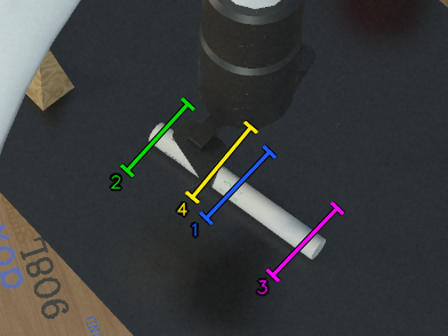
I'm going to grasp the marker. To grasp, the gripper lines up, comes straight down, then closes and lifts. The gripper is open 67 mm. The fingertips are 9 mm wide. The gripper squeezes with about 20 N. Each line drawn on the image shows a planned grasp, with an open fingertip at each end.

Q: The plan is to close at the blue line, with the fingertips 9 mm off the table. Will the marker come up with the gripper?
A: Yes
